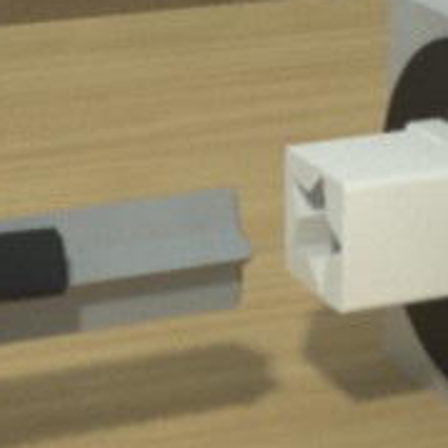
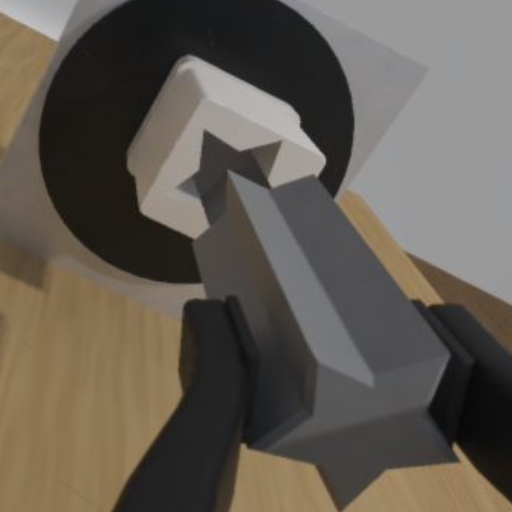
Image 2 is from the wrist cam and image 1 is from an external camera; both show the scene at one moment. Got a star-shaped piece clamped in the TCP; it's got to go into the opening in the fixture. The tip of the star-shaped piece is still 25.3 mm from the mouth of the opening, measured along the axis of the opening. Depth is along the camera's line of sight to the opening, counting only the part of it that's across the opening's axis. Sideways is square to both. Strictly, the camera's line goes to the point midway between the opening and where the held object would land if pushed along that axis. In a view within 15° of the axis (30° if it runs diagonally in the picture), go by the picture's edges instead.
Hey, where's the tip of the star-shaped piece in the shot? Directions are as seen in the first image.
(232, 242)
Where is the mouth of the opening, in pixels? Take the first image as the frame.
(313, 229)
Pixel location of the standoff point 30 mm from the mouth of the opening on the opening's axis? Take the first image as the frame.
(211, 244)
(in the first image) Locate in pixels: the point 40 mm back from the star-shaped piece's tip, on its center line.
(89, 263)
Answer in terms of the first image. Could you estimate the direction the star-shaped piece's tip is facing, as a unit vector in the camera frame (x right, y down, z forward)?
[0.93, -0.13, 0.34]
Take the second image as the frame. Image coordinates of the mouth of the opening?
(230, 185)
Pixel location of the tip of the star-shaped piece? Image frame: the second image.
(260, 223)
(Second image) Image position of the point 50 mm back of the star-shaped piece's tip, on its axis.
(312, 329)
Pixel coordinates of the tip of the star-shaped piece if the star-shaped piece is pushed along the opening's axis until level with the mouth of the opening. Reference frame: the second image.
(243, 187)
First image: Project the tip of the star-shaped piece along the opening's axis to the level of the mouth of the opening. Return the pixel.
(319, 229)
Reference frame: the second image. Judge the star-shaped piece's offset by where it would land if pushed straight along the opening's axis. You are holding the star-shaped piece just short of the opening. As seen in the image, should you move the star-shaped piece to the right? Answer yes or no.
No
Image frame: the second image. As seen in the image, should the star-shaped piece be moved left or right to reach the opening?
Left
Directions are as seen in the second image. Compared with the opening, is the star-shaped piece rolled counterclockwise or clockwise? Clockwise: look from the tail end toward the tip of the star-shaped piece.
counterclockwise
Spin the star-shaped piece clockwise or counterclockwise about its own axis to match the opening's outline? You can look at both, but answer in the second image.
clockwise
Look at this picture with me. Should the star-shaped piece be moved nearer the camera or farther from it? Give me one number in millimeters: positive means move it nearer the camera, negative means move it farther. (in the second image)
+2.2 mm
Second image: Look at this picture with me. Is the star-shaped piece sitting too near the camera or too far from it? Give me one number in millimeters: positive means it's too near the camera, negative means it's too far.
-2.2 mm
